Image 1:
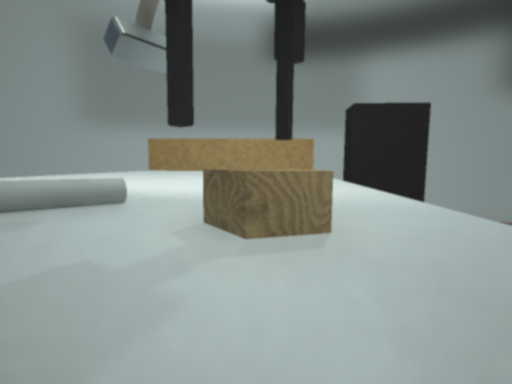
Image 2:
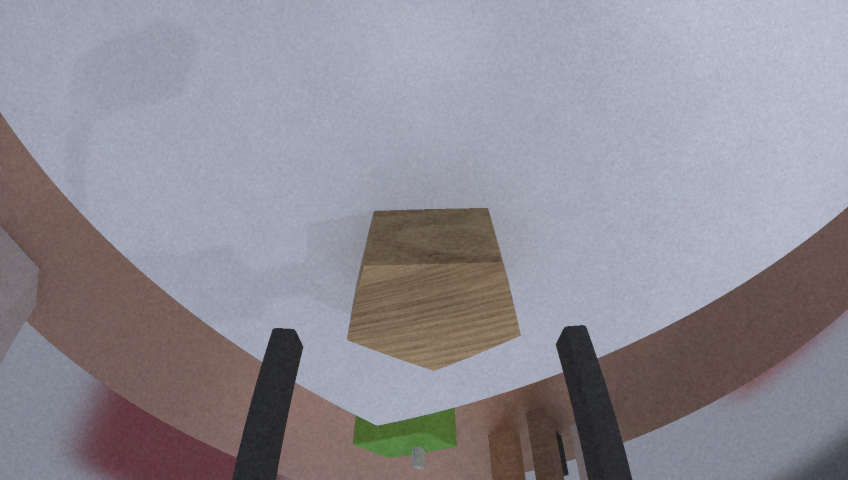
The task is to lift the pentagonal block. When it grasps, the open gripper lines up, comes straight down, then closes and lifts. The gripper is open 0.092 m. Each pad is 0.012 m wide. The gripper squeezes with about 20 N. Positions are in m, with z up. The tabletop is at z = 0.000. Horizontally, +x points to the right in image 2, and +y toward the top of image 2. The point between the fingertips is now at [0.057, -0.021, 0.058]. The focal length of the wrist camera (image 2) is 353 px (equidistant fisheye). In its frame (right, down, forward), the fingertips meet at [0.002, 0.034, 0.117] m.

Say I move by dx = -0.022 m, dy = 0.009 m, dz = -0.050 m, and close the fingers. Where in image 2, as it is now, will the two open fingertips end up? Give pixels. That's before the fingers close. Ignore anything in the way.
[277, 230] and [485, 228]

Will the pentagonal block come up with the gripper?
No

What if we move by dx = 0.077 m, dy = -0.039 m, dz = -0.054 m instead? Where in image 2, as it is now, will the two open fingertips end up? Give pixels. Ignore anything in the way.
[485, 297] and [632, 290]

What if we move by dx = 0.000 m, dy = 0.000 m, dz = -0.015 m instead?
[309, 305] and [548, 303]

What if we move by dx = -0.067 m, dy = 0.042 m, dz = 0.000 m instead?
[110, 246] and [352, 246]

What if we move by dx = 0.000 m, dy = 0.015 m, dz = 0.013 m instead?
[278, 344] and [582, 340]
